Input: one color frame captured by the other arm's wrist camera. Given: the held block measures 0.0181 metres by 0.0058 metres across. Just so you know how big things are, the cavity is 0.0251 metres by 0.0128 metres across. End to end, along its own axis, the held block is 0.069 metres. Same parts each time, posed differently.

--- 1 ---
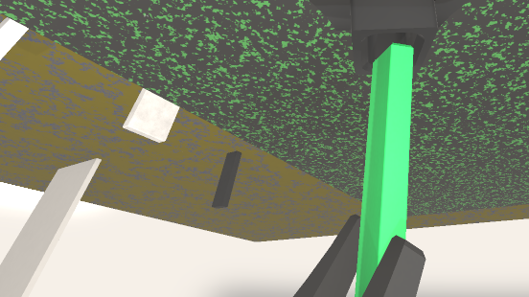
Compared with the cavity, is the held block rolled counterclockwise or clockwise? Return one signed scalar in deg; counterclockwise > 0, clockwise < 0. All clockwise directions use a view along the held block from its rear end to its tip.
-14

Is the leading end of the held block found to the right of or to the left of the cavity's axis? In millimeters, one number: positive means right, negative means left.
0

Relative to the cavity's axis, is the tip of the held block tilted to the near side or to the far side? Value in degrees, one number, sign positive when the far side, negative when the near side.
-4

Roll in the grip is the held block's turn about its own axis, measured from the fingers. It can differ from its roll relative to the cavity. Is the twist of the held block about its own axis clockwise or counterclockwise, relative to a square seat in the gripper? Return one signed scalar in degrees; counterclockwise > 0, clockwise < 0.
10

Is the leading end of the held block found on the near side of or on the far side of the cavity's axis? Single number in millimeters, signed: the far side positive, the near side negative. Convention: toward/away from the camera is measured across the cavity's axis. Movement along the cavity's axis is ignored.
-4

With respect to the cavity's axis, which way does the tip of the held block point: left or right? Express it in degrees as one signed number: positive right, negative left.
7
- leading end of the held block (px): (391, 53)

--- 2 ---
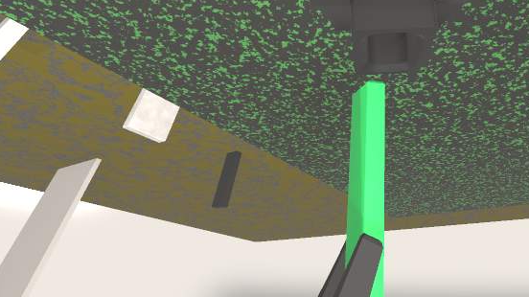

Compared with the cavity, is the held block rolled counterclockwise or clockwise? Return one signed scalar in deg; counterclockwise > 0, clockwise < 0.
-18

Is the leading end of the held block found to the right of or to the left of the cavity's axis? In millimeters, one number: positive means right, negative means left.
-8

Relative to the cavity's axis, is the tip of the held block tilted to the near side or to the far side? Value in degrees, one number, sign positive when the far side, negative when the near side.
-1

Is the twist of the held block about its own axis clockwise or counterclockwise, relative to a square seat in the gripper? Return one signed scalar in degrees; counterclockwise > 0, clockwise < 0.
-10

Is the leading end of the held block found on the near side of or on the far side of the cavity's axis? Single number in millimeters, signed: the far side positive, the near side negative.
19

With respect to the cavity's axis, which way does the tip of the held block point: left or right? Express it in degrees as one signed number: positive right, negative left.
4
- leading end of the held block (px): (367, 87)

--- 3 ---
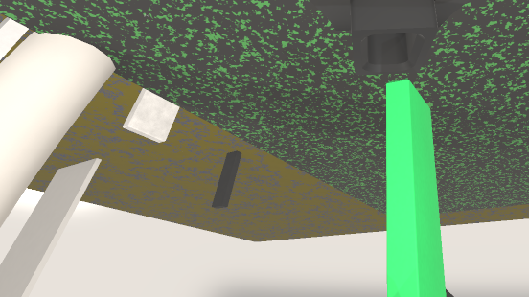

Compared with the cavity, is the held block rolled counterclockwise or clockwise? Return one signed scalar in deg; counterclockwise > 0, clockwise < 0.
25

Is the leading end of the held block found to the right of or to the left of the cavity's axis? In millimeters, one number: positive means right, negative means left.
4

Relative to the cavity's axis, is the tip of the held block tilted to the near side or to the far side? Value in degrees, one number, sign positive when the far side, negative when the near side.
11

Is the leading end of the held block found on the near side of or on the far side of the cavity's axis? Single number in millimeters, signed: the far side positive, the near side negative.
-4

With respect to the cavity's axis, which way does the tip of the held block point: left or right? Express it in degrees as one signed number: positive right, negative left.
3
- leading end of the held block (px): (409, 94)

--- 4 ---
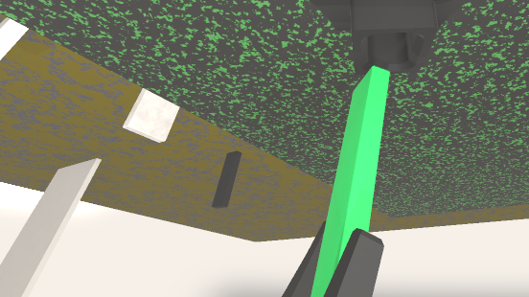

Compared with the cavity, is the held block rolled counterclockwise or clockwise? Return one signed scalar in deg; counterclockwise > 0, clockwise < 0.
-21

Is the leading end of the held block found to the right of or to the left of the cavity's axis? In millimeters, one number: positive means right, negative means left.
-6

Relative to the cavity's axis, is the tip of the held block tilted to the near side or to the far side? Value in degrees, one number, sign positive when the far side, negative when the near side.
16

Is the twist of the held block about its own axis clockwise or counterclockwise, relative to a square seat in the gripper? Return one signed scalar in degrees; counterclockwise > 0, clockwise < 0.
1

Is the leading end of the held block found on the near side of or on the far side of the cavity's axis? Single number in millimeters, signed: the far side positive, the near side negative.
14

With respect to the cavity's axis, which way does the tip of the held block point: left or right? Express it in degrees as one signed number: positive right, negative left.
10
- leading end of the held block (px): (370, 80)

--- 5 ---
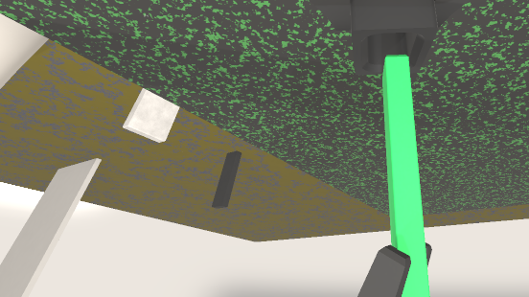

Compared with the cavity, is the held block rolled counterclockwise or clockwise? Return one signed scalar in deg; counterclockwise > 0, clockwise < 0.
0

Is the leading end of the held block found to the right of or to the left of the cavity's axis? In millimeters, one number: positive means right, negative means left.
1

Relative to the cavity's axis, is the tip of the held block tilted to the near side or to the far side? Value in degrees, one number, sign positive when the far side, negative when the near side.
0

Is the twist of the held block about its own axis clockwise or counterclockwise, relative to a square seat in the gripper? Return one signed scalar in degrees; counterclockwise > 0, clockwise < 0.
-20

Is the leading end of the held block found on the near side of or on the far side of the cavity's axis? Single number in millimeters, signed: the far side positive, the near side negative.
-2

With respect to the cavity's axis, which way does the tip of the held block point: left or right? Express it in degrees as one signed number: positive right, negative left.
0
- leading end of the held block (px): (393, 66)

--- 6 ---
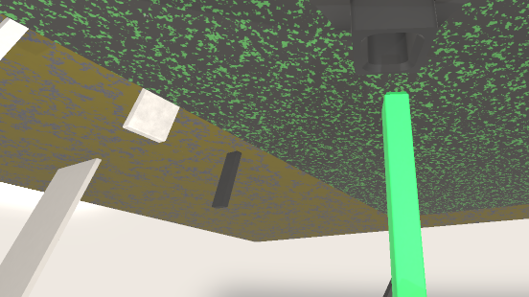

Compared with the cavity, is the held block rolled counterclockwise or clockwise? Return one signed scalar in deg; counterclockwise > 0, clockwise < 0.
0

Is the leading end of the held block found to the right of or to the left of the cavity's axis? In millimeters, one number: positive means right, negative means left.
0

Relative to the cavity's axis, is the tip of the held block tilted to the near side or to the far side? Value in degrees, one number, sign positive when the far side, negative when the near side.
0

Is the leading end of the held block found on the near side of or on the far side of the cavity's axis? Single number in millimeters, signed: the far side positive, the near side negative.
0

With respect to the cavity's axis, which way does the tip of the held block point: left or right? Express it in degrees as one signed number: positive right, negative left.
0
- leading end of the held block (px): (393, 100)
